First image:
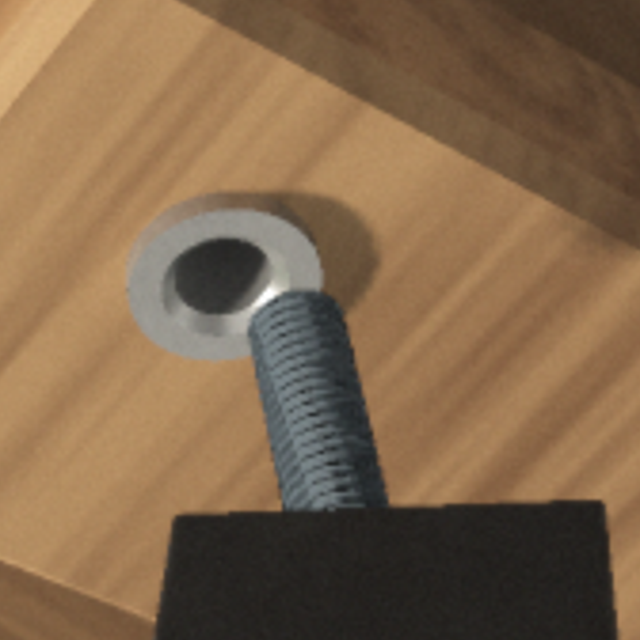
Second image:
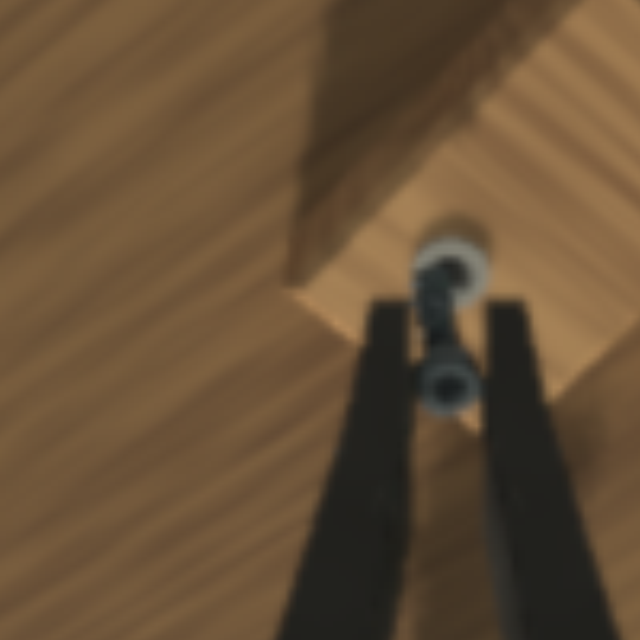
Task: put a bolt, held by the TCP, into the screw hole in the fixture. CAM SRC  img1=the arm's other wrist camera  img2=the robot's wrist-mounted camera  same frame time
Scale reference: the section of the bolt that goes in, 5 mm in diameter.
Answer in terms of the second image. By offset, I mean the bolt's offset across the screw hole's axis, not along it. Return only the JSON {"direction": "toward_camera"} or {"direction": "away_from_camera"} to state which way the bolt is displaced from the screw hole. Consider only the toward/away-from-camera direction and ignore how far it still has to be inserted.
{"direction": "toward_camera"}
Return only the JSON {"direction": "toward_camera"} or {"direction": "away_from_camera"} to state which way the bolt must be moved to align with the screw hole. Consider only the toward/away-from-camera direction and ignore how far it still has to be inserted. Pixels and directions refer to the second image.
{"direction": "away_from_camera"}
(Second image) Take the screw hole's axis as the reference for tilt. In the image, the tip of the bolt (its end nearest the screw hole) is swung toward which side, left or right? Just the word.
left
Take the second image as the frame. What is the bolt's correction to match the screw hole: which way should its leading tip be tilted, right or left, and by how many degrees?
Right, 3 degrees
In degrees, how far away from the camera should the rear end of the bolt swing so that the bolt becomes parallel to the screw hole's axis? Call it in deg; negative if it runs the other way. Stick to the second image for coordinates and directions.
0
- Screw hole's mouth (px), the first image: (225, 286)
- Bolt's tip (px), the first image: (295, 322)
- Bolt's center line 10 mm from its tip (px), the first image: (328, 471)
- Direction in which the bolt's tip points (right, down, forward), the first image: [-0.16, -0.57, 0.80]
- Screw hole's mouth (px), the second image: (450, 275)
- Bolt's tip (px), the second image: (430, 281)
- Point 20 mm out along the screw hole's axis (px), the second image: (456, 355)
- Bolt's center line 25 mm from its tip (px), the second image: (449, 388)
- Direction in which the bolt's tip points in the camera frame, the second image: [-0.10, -0.42, 0.90]
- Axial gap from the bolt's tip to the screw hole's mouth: 7.0 mm
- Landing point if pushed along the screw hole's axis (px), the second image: (428, 256)
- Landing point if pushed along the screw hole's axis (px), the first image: (275, 236)
